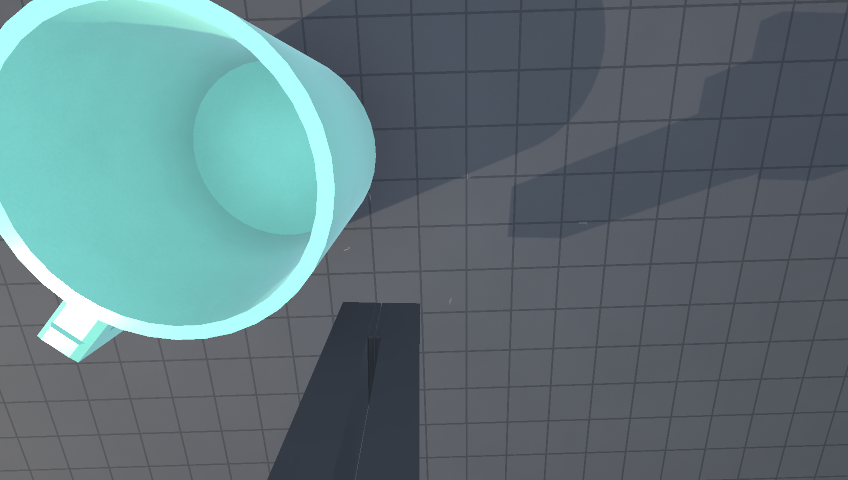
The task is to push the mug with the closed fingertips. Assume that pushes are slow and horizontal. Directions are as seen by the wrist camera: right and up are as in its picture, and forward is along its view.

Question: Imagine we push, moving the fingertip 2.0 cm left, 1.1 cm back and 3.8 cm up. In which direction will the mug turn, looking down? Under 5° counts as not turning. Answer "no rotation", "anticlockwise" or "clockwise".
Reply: anticlockwise

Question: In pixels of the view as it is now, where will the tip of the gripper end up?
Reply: [299, 198]

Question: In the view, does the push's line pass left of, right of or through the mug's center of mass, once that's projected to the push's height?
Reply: Right of it

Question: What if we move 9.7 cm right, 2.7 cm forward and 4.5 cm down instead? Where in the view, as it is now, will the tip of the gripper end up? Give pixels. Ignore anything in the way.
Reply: [663, 442]

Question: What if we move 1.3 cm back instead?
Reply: [376, 345]

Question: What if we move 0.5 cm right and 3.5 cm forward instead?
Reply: [403, 311]

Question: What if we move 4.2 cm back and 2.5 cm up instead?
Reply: [358, 248]

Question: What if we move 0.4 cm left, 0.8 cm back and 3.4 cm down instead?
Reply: [362, 467]

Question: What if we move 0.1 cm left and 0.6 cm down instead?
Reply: [378, 353]
